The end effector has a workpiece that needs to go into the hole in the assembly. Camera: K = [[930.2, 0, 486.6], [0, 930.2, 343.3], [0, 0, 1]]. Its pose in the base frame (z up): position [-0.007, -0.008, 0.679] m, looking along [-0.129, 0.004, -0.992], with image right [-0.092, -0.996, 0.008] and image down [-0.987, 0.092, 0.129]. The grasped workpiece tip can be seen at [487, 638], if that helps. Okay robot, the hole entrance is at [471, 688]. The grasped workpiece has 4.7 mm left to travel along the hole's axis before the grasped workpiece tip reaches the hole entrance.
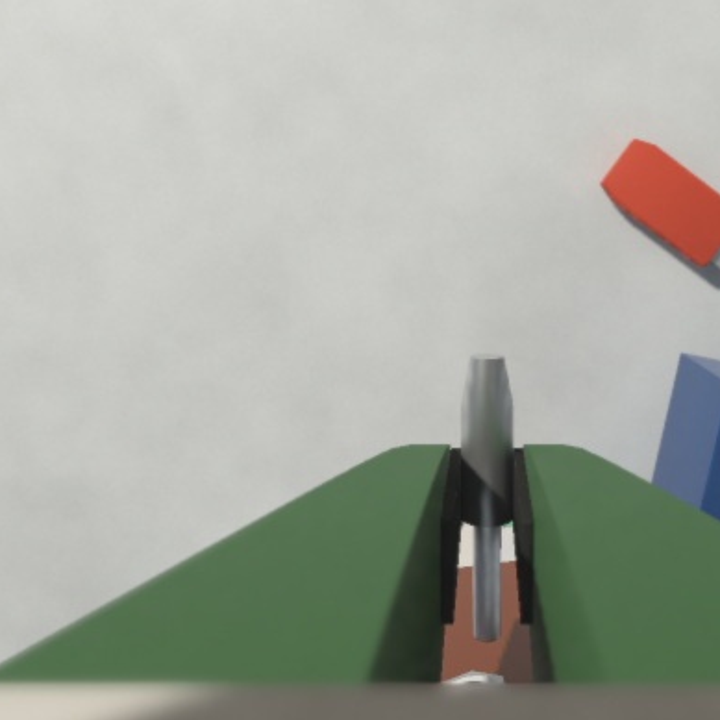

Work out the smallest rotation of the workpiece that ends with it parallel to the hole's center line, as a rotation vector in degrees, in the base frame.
[0, 1, 7]

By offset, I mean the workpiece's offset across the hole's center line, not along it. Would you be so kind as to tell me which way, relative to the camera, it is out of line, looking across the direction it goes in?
Away from the camera

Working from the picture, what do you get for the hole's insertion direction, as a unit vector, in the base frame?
[-1.00, -0.03, 0.00]

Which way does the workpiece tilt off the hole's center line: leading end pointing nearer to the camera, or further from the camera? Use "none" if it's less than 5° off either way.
none

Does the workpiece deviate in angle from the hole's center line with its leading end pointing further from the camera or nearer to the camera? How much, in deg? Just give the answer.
Further, 1°

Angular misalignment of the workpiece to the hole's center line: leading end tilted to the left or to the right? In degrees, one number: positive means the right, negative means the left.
-7

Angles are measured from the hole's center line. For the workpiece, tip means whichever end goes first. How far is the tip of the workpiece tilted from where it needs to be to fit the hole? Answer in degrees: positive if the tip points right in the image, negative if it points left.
-7°

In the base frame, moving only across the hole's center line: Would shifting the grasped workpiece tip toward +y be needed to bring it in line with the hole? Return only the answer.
Yes

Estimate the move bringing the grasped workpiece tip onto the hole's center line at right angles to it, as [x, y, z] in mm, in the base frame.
[-0.1, 2.8, 5.2]

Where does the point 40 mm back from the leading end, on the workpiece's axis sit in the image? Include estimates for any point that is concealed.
[487, 365]

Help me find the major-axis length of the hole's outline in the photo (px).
31 px

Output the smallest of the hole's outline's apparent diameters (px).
15 px

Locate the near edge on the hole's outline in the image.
[472, 696]

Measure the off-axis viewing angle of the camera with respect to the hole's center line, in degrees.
63°

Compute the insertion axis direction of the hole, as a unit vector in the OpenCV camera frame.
[0.12, 0.98, 0.13]

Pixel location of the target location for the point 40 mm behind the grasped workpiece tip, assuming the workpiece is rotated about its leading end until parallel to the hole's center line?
[451, 367]

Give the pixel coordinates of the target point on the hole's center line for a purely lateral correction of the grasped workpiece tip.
[467, 657]
